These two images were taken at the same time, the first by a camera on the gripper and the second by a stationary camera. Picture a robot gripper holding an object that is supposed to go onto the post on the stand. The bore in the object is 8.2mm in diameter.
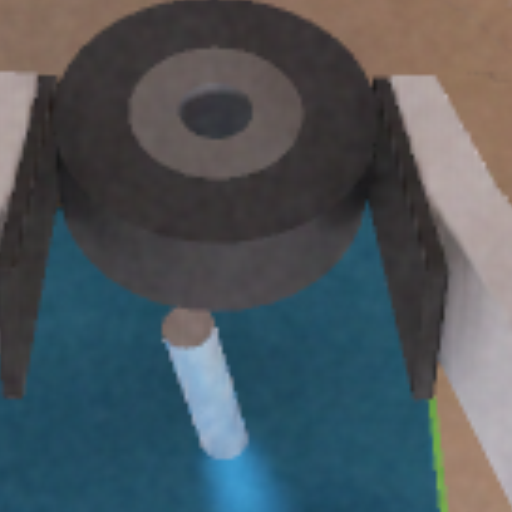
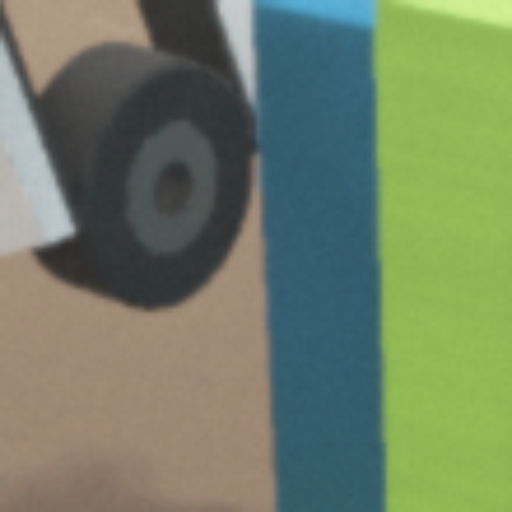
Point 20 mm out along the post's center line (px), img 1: (162, 246)
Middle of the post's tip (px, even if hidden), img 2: (327, 253)
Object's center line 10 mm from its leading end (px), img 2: (123, 173)
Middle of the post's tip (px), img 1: (188, 326)
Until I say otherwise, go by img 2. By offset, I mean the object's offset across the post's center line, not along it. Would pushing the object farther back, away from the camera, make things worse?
Yes
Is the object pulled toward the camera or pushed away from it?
pushed
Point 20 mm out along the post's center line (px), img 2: (207, 223)
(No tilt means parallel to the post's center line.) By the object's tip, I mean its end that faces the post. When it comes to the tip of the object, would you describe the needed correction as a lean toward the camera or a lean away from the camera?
Away
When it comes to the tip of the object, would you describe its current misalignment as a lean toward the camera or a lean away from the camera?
Toward
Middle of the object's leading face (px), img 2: (173, 189)
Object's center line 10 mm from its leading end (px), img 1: (215, 132)
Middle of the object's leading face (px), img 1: (213, 187)
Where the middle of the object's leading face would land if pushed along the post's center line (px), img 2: (357, 234)
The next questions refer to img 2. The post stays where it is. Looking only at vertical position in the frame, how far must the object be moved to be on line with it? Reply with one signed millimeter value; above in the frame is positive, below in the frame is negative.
-3.5 mm
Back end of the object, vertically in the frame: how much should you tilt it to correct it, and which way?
3.3°, down
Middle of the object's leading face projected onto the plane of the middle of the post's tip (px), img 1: (246, 321)
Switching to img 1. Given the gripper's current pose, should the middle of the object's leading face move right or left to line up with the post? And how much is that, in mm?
Left, 7.8 mm
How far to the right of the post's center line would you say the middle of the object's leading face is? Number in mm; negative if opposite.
7.8
